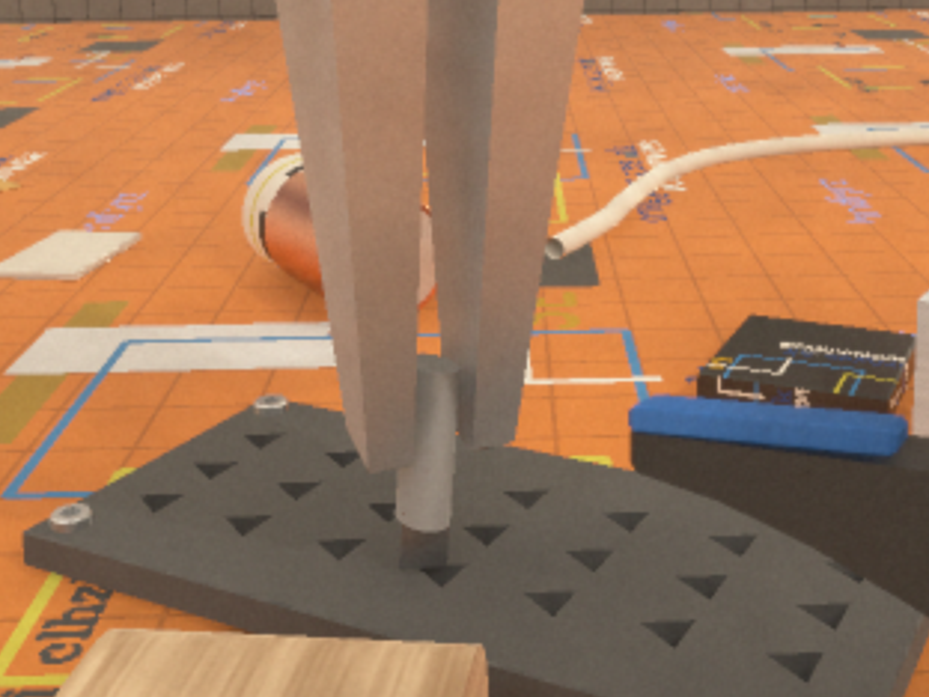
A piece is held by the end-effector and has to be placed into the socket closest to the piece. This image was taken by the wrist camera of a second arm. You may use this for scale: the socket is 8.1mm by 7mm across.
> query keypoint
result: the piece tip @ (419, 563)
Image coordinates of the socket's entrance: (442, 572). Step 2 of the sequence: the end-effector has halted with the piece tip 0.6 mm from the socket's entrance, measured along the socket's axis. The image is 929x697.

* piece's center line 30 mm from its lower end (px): (432, 371)
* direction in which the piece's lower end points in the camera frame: [-0.07, 1.00, 0.05]
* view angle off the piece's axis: 68.9°
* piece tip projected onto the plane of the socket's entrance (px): (419, 566)
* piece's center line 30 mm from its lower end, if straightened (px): (413, 379)
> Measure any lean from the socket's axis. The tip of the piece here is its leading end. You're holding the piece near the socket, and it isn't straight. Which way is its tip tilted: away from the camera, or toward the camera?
toward
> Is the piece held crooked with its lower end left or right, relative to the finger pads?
left
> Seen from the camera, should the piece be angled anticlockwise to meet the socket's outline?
Yes
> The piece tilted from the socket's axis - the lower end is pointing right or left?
left
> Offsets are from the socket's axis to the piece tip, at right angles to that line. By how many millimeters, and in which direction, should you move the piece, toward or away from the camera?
2 mm toward the camera
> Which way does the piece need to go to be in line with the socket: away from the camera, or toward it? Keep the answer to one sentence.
It needs to go toward the camera.
